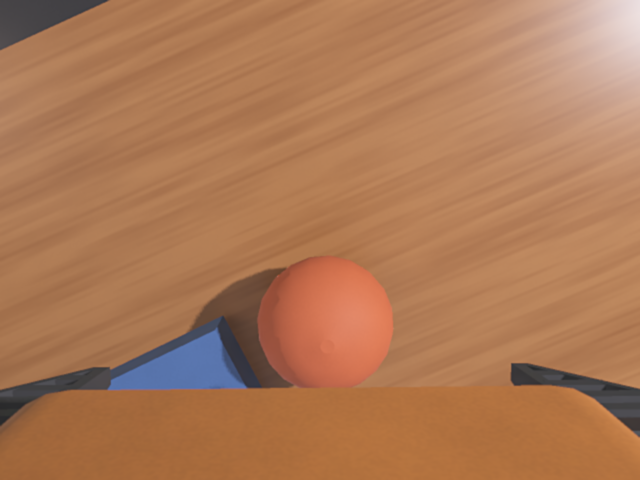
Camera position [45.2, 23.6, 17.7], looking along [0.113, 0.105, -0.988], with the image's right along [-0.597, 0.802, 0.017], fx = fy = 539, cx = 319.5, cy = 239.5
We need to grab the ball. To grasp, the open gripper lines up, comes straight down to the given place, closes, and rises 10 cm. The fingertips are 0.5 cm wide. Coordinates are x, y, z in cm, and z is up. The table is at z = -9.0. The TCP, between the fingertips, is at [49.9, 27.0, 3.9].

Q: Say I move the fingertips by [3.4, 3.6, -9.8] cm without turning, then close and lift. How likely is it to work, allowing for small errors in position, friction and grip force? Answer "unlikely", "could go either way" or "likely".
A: unlikely

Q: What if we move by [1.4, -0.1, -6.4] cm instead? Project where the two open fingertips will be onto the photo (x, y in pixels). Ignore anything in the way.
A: [148, 335] and [425, 332]

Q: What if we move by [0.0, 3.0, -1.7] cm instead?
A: [214, 408] and [564, 404]

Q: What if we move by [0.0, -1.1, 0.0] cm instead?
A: [74, 351] and [478, 347]

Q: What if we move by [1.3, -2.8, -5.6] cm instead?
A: [83, 298] and [375, 296]
